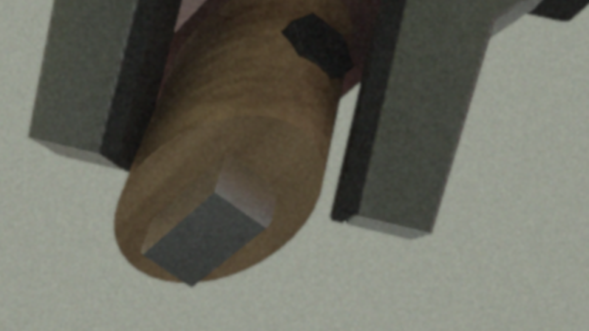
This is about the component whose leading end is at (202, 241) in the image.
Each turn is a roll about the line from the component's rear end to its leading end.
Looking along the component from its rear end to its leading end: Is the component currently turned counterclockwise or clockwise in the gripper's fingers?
Counterclockwise
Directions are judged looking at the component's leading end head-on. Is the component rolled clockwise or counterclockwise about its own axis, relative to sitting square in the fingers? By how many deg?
Clockwise, 29°
